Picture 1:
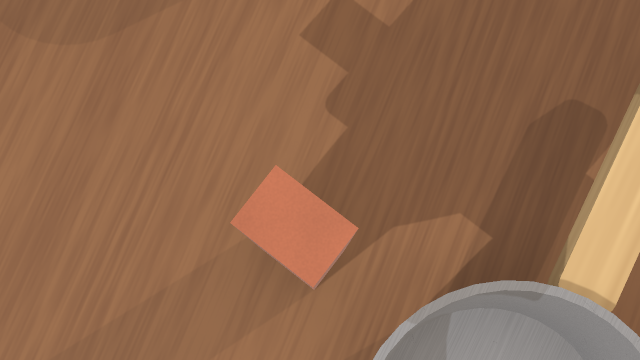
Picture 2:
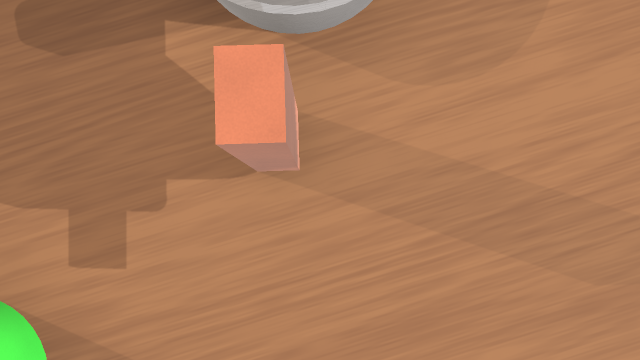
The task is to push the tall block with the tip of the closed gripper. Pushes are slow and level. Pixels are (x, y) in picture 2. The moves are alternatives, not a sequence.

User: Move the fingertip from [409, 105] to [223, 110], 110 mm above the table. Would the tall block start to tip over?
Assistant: Yes

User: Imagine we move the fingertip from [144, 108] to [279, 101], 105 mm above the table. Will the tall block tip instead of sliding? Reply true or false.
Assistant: true

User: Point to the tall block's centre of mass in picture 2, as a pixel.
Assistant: [267, 123]

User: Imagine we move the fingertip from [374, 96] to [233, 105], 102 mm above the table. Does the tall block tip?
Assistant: Yes.

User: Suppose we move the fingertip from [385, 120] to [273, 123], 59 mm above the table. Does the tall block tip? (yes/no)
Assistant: yes
